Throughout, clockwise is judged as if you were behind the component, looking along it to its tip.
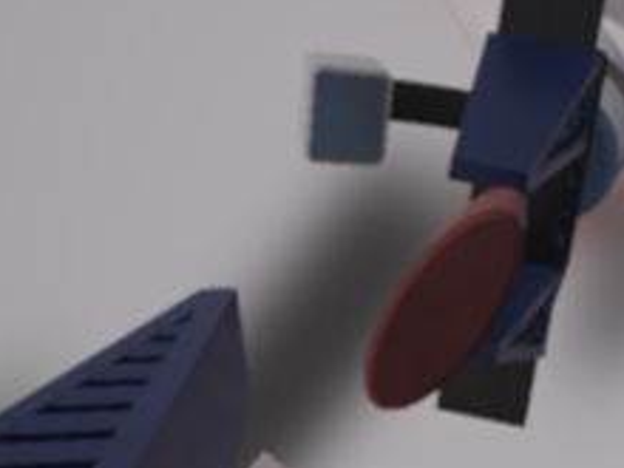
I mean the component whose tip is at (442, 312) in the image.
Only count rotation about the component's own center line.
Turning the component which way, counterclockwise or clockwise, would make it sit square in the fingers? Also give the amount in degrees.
25.4° clockwise
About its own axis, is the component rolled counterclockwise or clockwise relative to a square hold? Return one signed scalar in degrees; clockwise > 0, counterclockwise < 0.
-25.4
